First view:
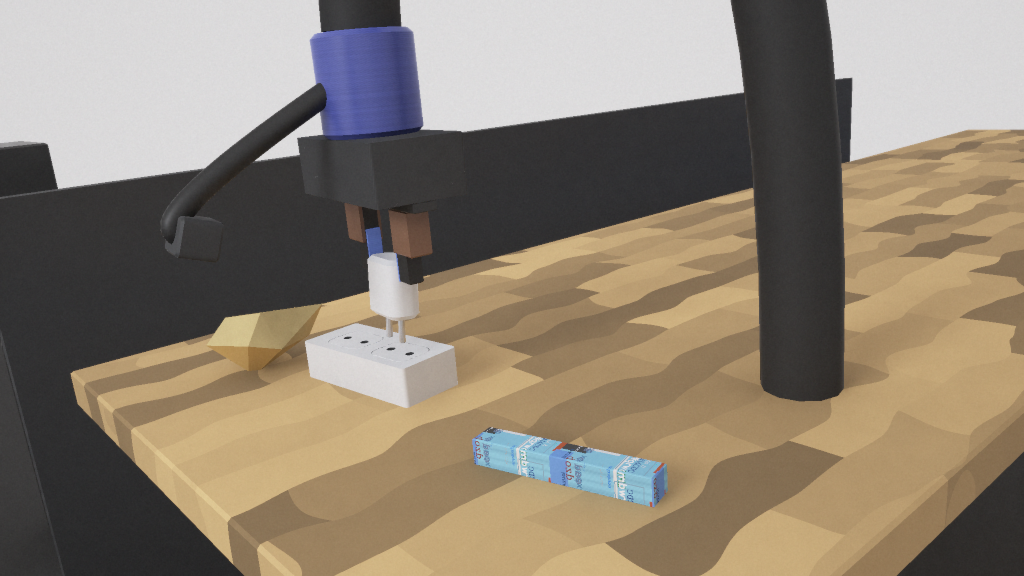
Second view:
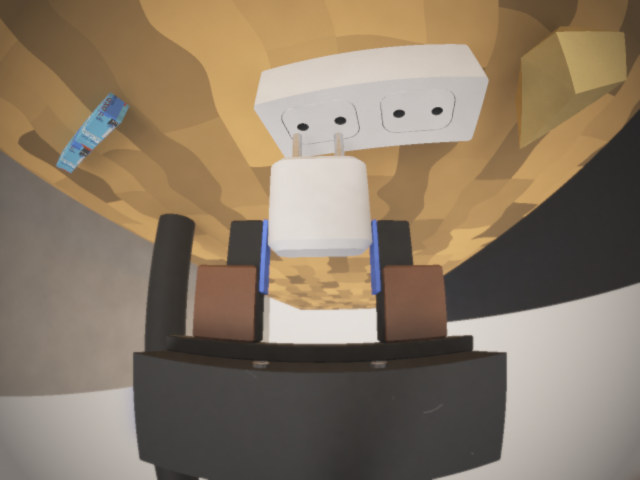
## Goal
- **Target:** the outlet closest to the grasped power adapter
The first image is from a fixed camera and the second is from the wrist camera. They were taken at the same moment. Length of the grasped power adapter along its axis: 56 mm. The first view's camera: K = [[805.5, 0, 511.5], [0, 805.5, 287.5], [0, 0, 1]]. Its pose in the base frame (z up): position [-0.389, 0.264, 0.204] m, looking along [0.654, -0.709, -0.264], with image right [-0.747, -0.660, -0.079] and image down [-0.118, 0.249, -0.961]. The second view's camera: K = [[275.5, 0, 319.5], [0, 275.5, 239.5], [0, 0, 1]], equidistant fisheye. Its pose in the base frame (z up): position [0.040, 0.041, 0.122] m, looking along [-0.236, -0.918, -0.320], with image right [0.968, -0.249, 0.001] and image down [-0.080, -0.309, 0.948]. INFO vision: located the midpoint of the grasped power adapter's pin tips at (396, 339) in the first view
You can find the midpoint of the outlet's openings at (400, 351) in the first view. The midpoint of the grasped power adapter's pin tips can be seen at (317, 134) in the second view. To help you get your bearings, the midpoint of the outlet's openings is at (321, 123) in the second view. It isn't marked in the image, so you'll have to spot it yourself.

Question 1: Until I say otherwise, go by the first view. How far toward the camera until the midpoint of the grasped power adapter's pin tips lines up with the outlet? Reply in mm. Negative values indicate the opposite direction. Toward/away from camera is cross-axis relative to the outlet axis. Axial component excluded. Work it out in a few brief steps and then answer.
The first view: leading end at (396, 339), outlet at (400, 351)
The second view: leading end at (317, 134), outlet at (321, 123)
Let g be the gap along the axis, d the offset away from the first view's camera, and s the offset to the right in the first view
s ≈ -1.7 mm
In the first view it looks 8.0 mm out along the axis: 0.95 g + 0.32 d = 8.0
In the second view it looks -1.7 mm across the axis (right is positive): 0.91 d - 0.41 s = -1.7
Solving: g = 9.3 mm, d = -2.6 mm
Answer: -2.6

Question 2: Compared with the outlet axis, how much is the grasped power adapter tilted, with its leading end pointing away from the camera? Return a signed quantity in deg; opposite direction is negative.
-3

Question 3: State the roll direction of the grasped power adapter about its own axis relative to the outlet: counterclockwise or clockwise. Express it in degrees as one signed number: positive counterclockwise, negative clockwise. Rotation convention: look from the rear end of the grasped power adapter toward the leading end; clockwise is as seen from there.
-14

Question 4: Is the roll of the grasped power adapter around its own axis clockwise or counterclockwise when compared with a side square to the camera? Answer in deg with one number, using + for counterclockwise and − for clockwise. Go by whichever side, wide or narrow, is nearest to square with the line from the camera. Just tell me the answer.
25
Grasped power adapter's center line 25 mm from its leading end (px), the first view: (394, 302)
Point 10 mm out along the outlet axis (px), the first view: (398, 337)
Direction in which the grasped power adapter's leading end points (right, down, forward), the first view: [0.02, 0.98, 0.20]
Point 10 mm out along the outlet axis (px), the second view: (321, 139)
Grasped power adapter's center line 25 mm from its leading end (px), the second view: (318, 181)
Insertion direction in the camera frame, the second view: [0.00, -0.95, 0.32]
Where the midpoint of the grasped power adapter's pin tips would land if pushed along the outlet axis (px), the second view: (317, 120)
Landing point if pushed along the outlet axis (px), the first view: (397, 352)
